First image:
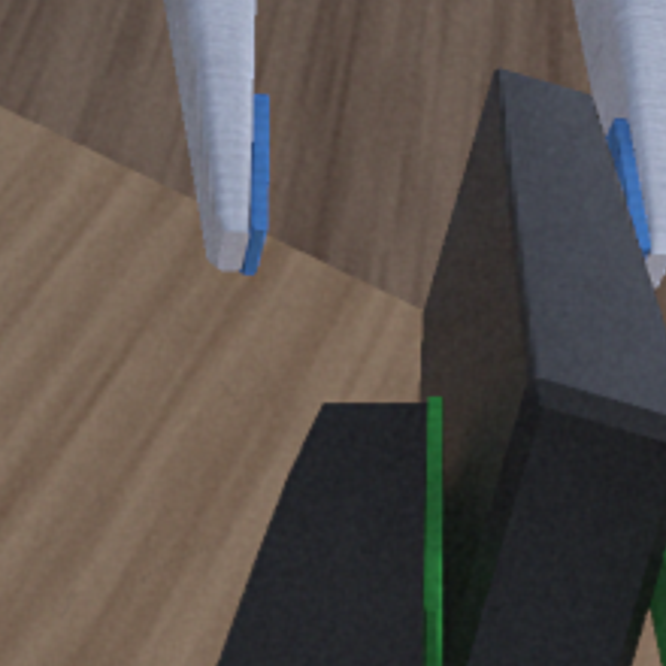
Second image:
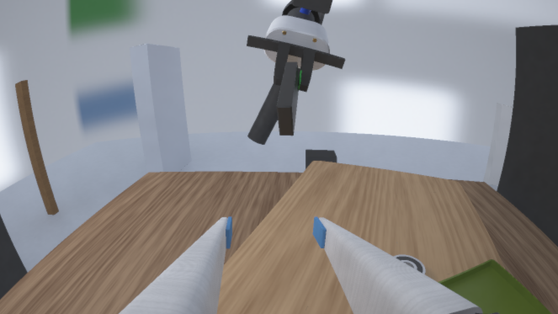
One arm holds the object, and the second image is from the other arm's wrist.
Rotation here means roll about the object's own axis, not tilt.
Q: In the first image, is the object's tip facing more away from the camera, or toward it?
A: Away

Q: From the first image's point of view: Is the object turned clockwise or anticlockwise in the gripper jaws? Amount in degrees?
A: 16 deg clockwise

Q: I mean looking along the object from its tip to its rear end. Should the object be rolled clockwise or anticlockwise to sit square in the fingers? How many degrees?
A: 16 deg clockwise

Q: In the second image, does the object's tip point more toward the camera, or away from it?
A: Toward

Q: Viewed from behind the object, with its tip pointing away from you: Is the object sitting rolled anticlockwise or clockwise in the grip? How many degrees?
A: 16 deg clockwise
